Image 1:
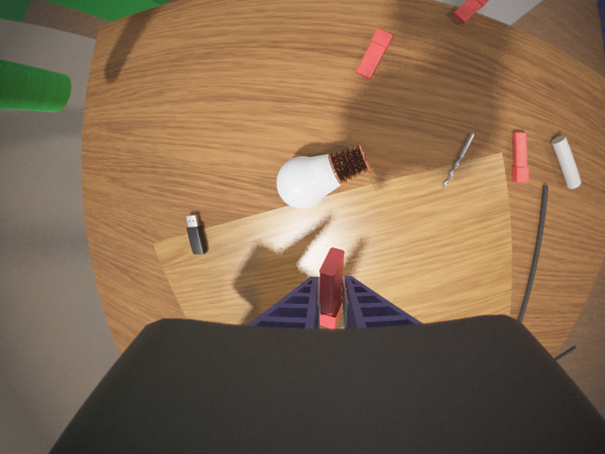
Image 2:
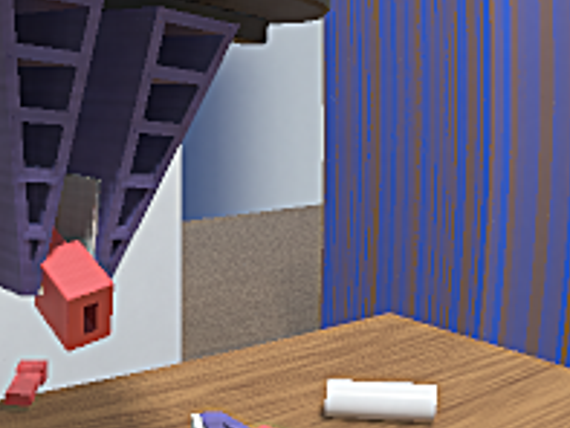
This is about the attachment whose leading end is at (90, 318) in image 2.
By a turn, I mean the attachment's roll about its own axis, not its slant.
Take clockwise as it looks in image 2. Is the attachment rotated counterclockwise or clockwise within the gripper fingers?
counterclockwise
